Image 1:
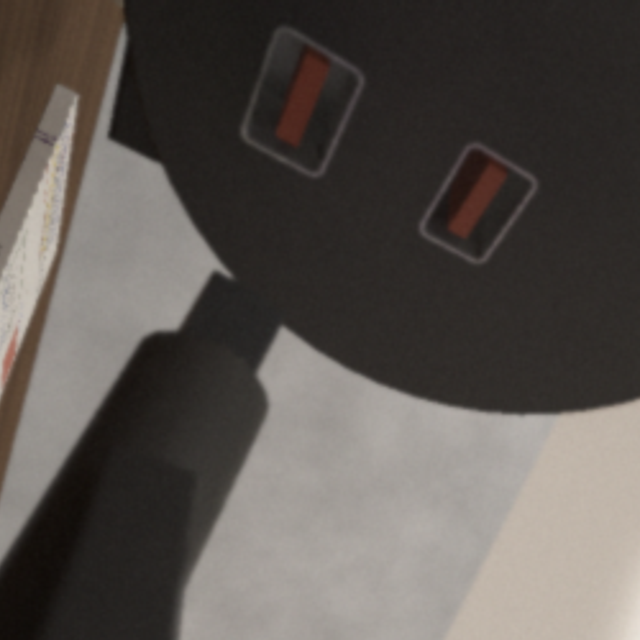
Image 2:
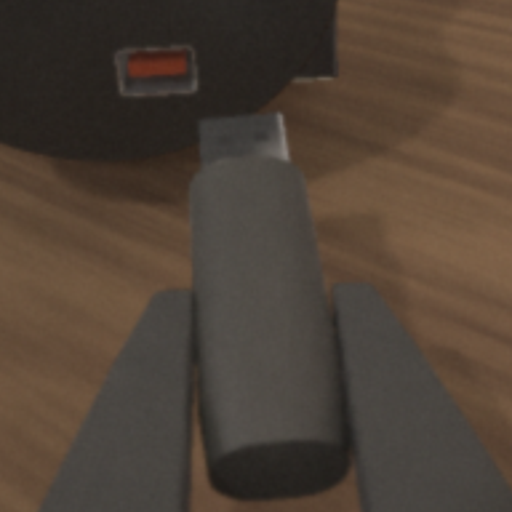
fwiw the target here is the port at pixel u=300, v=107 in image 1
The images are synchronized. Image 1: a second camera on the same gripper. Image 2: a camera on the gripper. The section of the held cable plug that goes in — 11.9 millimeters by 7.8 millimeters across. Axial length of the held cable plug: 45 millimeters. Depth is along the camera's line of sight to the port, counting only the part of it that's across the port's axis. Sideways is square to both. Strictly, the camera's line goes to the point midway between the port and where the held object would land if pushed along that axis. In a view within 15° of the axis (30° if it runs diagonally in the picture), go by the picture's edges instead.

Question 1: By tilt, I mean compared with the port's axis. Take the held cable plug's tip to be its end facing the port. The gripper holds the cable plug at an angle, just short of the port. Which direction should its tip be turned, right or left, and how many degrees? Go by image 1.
Left, 11 degrees
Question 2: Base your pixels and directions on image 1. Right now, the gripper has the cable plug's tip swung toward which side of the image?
Right
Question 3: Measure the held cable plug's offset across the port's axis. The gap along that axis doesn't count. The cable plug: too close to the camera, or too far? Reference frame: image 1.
Too far
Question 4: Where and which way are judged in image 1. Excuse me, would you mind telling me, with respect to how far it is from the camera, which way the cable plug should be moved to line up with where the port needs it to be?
Nearer the camera
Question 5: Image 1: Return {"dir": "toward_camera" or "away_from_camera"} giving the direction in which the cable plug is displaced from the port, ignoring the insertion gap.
{"dir": "away_from_camera"}
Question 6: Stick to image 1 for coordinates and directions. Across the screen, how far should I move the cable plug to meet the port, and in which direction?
2 mm to the right
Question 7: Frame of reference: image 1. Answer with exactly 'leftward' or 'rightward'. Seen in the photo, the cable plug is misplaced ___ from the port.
leftward
